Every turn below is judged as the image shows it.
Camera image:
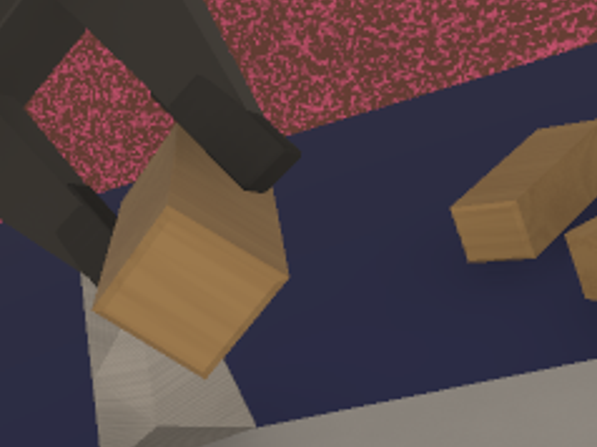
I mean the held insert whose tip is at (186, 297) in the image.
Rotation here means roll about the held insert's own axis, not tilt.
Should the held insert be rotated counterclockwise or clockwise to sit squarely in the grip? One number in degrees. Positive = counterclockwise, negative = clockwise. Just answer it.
-8

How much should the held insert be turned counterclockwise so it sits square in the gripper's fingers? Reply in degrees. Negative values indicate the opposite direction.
-8
